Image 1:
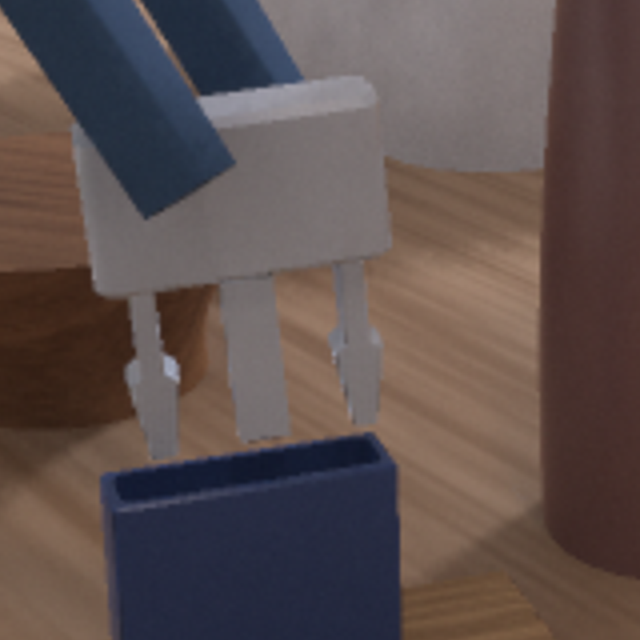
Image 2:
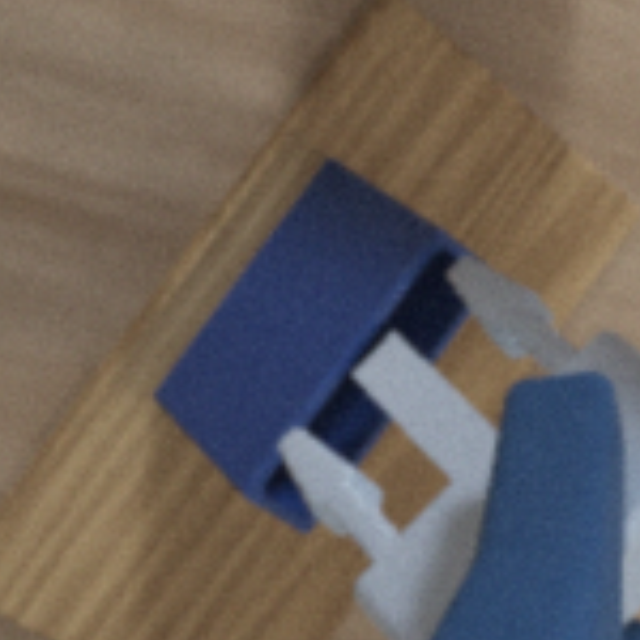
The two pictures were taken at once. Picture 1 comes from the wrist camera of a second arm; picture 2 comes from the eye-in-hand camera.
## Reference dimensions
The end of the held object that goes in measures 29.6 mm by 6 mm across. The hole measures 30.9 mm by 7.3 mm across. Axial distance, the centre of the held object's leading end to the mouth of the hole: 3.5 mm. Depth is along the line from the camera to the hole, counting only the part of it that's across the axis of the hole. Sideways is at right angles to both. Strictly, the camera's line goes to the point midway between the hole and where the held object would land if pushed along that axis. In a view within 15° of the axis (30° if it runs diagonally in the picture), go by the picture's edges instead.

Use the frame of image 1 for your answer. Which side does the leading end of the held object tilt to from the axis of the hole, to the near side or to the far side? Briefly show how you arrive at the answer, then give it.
Leading end at [263, 429]
30 mm back along its center line: [234, 195]
If it were straight, that would be at [251, 185]
The difference has a component of 7.2 px to the near side
At about 2.76 px/mm, that's 7.2 / 2.76 = 2.6 mm
Its tail end leans asin(2.6 / 30) = 5° that way, so its leading end points to the far side
Answer: Far side
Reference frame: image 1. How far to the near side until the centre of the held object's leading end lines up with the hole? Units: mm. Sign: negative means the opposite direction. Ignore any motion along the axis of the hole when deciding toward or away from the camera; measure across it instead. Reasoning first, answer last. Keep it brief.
Image 1: leading end at [263, 429], hole at [248, 468]
Image 2: leading end at [387, 366], hole at [373, 385]
Let g be the gap along the axis, d the offset away from image 1's camera, and s the offset to the right in image 1
s ≈ 2.0 mm
In image 1 it looks 4.5 mm out along the axis: 0.9 g + 0.44 d = 4.5
In image 2 it looks -0.1 mm out along the axis: 0.59 g - 0.8 d + 0.11 s = -0.1
Solving: g = 3.5 mm, d = 3.0 mm
Answer: 3.0
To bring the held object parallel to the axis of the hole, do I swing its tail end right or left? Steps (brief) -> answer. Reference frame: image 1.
Leading end at [263, 429]
30 mm back along its center line: [234, 195]
If it were straight, that would be at [251, 185]
The difference has a component of 16.9 px left
At about 8.93 px/mm, that's 16.9 / 8.93 = 1.9 mm
Its tail end leans asin(1.9 / 30) = 4° that way, so its leading end points right
Answer: Right
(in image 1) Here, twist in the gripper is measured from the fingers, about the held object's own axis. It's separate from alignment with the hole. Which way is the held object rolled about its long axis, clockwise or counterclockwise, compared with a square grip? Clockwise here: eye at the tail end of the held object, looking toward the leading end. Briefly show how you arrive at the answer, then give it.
Across its leading end, its midline runs from [149, 447] to [374, 410]
Square in the fingers, that would run from [161, 417] to [369, 441]
So it's rolled about 30° counterclockwise
Answer: Counterclockwise
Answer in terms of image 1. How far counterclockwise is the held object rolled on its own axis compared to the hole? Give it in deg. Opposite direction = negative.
-7
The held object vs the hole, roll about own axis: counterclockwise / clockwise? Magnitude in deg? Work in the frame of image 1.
Clockwise, 7°
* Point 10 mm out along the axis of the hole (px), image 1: [244, 389]
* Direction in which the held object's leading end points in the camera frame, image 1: [0.09, 0.93, 0.36]
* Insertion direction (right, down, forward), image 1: [0.03, 0.96, 0.28]
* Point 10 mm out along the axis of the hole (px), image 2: [420, 424]
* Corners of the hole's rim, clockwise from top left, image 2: [440, 244], [486, 279], [308, 522], [258, 491]
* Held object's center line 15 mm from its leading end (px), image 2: [462, 441]
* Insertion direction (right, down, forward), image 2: [-0.57, -0.27, 0.78]
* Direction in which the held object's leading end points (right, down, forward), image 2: [-0.56, -0.37, 0.74]
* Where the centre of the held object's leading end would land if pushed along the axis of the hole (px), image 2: [371, 353]
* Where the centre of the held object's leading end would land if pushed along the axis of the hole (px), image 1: [264, 456]
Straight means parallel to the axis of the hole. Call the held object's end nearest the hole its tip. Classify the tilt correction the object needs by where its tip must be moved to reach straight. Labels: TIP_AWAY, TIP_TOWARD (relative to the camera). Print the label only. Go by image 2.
TIP_AWAY
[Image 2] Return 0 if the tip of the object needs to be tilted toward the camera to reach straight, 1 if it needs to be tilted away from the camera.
1
